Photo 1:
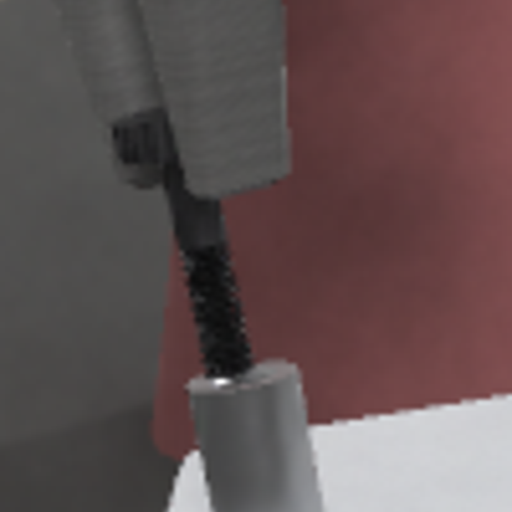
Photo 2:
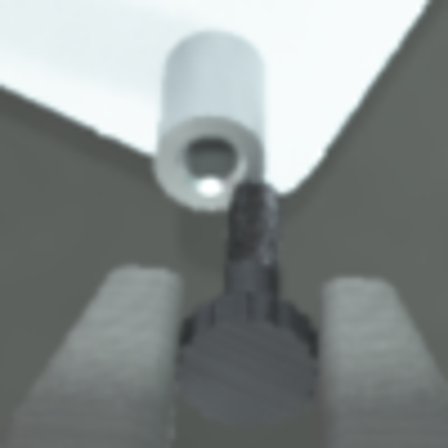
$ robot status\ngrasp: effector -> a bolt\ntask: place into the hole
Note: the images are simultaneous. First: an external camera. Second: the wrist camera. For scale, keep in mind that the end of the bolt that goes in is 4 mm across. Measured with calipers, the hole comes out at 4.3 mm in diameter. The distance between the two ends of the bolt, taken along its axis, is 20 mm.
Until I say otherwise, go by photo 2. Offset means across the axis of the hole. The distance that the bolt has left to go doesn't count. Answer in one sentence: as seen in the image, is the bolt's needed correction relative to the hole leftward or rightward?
Its needed correction is leftward.
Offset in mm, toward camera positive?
-2.2 mm
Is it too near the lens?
No
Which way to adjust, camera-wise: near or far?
Near.
